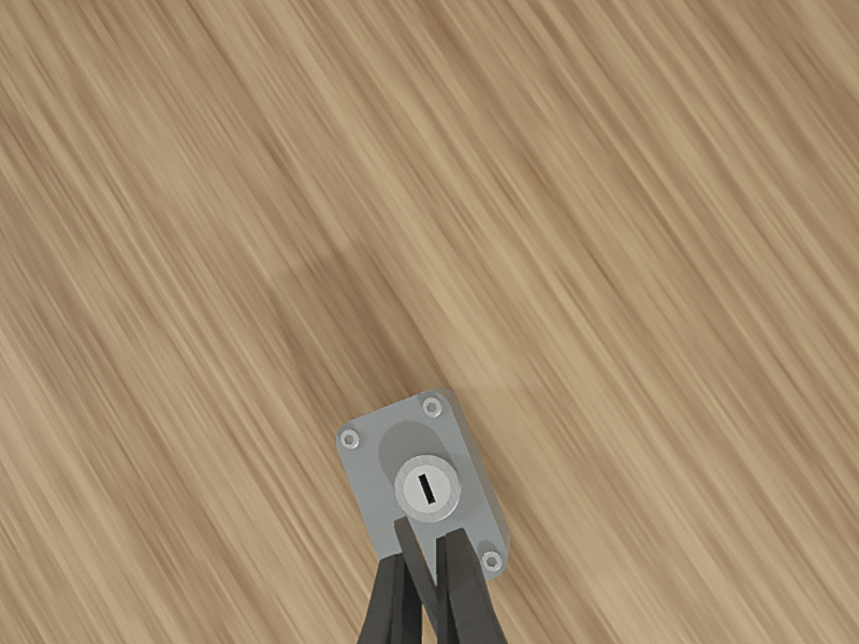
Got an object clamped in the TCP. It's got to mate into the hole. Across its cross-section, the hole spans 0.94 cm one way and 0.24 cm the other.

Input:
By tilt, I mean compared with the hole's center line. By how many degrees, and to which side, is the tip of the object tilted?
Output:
11.0° to the left
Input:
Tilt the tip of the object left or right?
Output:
Right
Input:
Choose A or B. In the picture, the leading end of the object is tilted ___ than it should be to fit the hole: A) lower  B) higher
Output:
A
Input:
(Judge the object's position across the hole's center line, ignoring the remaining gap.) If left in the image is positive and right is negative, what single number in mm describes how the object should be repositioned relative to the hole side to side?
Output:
+3.0 mm
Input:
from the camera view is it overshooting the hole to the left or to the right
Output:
to the right
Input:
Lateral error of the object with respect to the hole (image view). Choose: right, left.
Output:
Right
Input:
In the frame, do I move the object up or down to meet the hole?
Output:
up
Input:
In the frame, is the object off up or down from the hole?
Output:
down
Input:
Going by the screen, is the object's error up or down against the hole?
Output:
The error is down on the screen.
